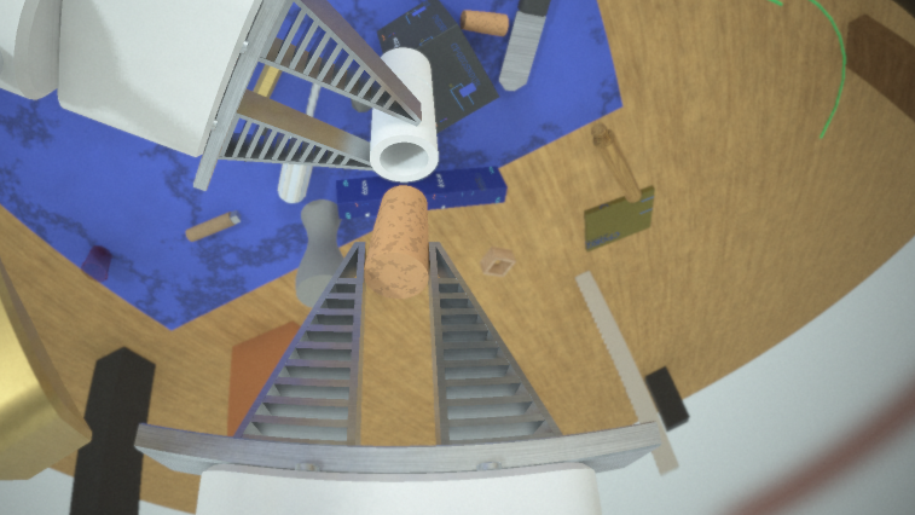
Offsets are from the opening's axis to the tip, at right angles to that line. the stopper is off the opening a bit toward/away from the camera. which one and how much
toward, 1.7 mm
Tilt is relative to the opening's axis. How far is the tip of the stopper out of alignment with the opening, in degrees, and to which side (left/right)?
5 degrees, right
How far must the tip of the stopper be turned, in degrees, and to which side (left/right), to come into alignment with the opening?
5 degrees, left
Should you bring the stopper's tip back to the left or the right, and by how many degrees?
The left, 5°
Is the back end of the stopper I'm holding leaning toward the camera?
Yes.
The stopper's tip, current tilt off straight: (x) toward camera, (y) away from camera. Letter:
y
